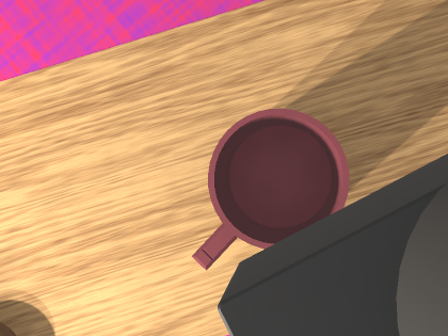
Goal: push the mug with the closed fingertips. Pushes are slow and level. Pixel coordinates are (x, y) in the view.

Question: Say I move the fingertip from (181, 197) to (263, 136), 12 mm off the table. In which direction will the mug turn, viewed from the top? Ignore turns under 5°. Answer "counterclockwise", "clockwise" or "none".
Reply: clockwise
